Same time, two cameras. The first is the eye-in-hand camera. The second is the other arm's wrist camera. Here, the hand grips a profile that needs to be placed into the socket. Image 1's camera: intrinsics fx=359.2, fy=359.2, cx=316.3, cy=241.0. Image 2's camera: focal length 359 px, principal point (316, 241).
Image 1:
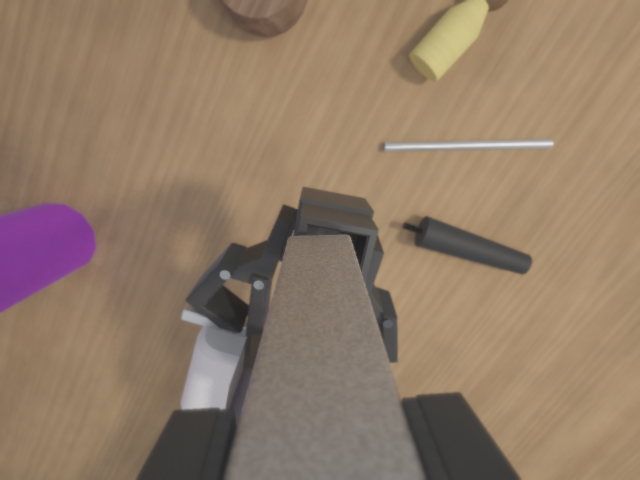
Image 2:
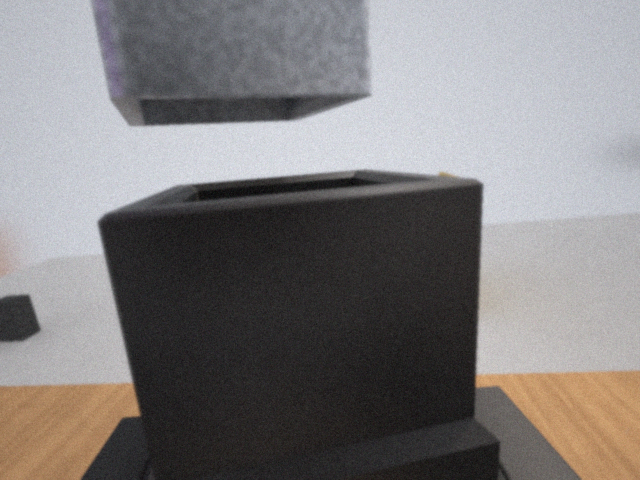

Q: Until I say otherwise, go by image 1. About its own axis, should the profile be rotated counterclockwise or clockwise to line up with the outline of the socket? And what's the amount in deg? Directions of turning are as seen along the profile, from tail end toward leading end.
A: clockwise, 12°
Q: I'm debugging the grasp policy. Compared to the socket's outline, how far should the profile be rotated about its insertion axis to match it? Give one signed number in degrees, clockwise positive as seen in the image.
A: 12°
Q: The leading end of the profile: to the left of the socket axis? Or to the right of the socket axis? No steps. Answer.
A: left
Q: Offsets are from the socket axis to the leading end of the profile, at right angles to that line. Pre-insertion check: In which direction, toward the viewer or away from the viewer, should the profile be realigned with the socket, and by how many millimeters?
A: Away from the viewer, 1.2 mm
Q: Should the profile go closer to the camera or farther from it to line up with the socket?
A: Farther
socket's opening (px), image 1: (331, 259)
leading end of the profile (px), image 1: (319, 264)
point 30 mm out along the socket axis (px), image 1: (336, 299)
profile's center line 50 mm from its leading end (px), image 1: (321, 358)
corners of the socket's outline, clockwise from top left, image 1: (307, 226), (367, 237), (354, 291), (297, 281)
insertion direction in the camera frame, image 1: [0.00, -0.30, 0.95]
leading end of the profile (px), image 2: (235, 112)
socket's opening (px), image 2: (286, 182)
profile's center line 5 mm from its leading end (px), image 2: (229, 57)
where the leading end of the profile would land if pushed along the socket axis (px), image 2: (244, 186)
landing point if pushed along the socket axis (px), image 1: (319, 257)
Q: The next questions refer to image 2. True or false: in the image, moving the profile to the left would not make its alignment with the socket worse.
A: False
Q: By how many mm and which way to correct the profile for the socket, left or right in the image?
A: 4.3 mm right
